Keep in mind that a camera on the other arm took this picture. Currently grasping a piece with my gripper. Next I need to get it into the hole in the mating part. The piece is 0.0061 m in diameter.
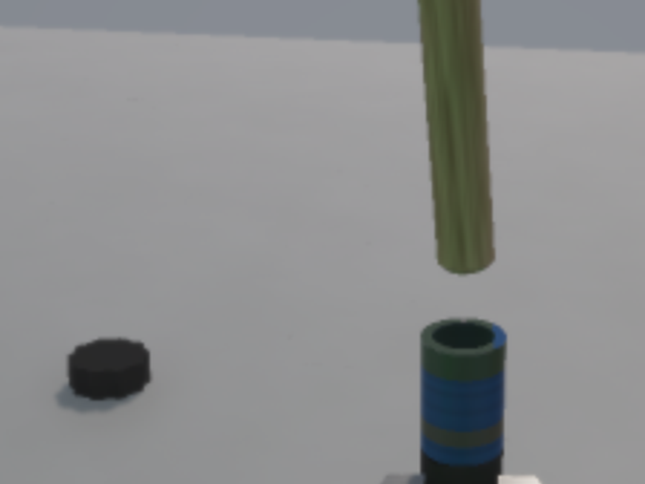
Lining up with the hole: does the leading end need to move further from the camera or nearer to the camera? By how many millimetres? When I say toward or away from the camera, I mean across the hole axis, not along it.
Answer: 2.1 mm further

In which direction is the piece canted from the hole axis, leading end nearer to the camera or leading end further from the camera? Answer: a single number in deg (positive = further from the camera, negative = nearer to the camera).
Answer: -0.7

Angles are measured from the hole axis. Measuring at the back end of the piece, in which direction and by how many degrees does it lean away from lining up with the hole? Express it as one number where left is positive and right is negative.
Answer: +4.4°

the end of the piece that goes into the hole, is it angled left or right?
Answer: right
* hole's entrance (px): (463, 335)
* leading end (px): (466, 266)
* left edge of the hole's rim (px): (432, 334)
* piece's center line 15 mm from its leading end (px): (457, 128)
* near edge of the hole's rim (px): (463, 349)
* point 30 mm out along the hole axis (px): (468, 65)
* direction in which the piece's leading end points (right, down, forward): [0.06, 0.94, 0.33]
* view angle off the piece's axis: 69.2°
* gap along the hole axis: 8.9 mm
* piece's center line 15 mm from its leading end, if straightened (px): (468, 129)
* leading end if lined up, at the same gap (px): (464, 259)
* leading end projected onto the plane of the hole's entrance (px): (465, 343)
